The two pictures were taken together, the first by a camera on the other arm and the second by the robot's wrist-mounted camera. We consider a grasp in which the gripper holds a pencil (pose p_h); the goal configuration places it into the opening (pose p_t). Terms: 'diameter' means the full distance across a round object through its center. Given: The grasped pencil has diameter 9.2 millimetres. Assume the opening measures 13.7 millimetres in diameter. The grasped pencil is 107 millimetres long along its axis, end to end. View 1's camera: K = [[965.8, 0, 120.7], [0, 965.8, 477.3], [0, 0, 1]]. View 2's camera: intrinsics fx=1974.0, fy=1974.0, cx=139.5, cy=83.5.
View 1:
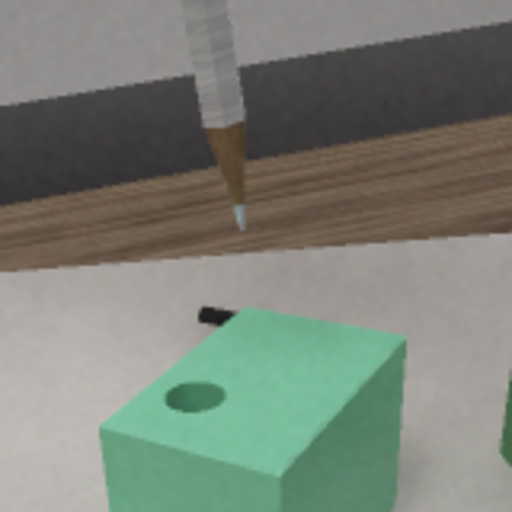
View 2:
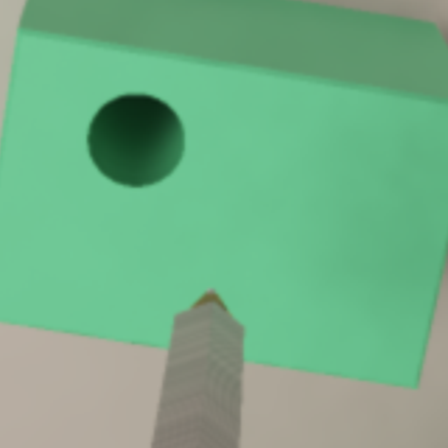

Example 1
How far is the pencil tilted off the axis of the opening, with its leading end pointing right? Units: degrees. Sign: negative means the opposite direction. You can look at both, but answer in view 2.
2.7
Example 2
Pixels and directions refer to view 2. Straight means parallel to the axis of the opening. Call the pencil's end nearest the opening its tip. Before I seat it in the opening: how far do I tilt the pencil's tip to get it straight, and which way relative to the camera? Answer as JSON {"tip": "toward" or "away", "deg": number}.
{"tip": "toward", "deg": 6.8}
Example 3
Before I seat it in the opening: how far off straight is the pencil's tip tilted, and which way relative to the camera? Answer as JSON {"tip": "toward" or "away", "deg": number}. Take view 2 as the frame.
{"tip": "away", "deg": 6.8}
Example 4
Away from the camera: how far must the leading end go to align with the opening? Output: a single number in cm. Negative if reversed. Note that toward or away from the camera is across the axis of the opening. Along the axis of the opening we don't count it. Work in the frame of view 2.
-0.89
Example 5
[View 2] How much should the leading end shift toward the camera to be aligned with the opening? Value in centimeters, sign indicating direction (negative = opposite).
0.89
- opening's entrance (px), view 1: x=194, y=396
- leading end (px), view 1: x=242, y=229
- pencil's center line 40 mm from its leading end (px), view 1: x=207, y=19
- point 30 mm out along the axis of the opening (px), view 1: x=185, y=268
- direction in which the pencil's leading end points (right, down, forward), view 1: [0.23, 0.81, 0.54]
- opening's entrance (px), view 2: x=136, y=140
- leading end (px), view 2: x=211, y=291
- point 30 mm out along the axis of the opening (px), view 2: x=132, y=209
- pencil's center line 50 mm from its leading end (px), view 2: x=197, y=418
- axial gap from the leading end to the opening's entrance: 3.51 cm
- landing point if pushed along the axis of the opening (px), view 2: x=206, y=201
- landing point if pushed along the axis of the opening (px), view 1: x=247, y=380
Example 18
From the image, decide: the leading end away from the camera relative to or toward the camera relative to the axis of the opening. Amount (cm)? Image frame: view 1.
away, 0.58 cm
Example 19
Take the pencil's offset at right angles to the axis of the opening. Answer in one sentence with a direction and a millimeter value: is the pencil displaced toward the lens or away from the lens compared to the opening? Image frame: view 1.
It is displaced 5.8 mm away from the lens.
